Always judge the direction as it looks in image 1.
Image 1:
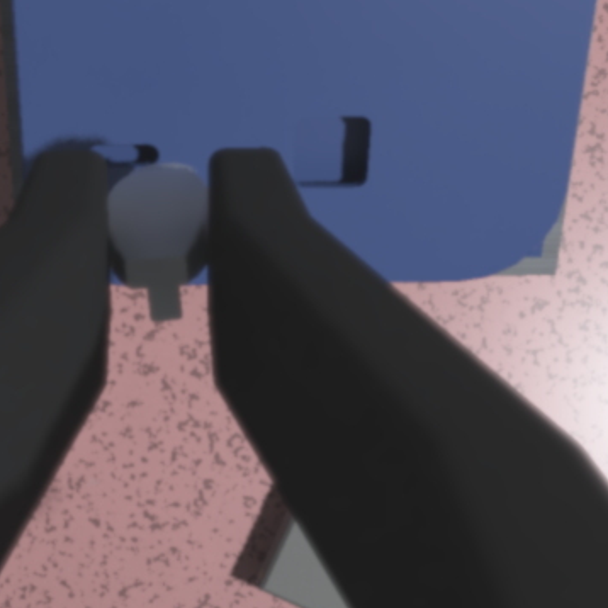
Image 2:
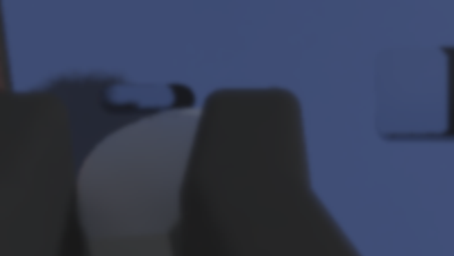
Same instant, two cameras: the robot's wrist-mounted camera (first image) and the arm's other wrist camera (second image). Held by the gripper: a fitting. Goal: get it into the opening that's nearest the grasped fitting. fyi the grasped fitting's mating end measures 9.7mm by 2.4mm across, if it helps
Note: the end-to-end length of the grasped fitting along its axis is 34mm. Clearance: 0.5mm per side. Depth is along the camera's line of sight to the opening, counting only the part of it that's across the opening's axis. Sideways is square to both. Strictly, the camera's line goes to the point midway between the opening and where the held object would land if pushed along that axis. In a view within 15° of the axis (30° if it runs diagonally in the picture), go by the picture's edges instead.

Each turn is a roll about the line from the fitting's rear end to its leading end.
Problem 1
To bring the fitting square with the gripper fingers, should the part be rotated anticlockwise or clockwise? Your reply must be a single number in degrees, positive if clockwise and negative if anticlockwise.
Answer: 5.0
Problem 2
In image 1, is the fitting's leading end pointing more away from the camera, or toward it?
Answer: Away
